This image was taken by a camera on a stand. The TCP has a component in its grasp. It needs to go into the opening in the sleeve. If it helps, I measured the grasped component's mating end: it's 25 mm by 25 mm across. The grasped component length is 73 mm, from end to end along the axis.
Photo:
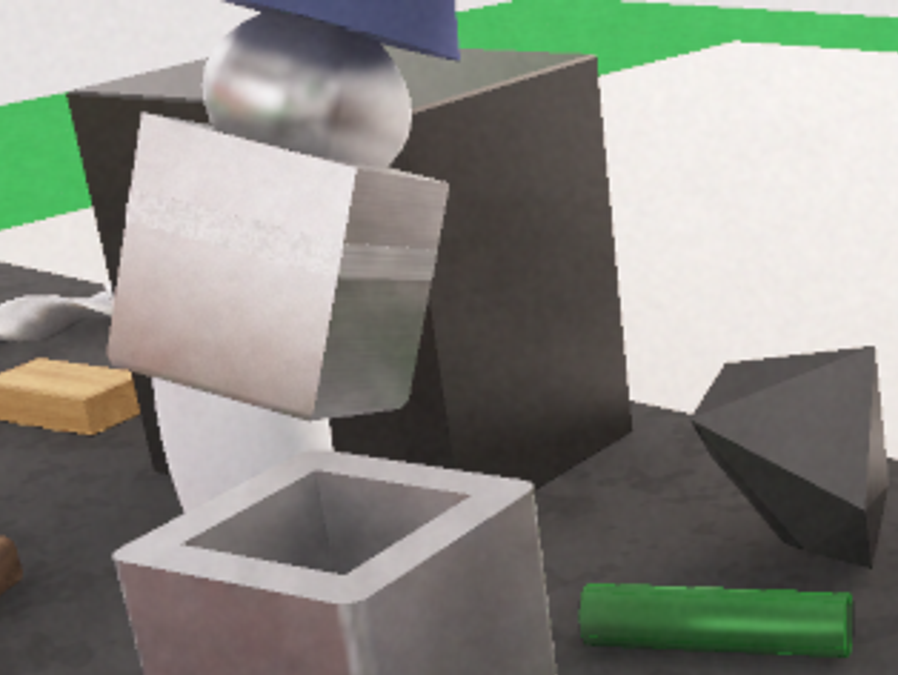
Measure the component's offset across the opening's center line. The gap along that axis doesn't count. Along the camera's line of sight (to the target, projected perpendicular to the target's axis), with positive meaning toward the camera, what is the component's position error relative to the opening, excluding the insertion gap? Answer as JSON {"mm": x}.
{"mm": 5.2}

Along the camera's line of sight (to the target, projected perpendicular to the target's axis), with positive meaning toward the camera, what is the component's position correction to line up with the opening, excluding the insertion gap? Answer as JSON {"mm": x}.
{"mm": -5.2}

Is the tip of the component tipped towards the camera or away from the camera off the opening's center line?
Towards

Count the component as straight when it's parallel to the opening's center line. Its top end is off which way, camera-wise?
Away from the camera.

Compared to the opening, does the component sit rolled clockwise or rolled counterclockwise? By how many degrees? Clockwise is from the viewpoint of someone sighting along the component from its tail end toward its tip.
13 deg counterclockwise

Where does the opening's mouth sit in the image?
(329, 519)

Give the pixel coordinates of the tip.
(263, 388)

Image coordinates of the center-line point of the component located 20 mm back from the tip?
(292, 215)

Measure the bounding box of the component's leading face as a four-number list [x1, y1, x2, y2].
[113, 359, 399, 421]

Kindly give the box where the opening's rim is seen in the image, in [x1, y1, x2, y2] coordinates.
[179, 470, 472, 575]

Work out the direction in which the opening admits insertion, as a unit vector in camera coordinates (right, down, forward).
[0.05, 0.88, 0.47]

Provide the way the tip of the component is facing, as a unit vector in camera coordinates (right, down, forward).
[-0.24, 0.94, 0.24]

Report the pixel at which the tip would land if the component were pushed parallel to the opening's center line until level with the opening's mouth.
(293, 541)
